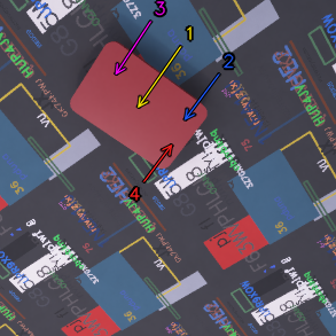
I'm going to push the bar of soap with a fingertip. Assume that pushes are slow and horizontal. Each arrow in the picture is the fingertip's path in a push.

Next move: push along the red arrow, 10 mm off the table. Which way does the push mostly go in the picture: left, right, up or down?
up

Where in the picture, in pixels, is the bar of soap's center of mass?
(138, 105)

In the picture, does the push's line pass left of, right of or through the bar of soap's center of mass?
Right of it

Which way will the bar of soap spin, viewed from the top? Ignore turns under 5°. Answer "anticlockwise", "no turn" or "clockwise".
anticlockwise
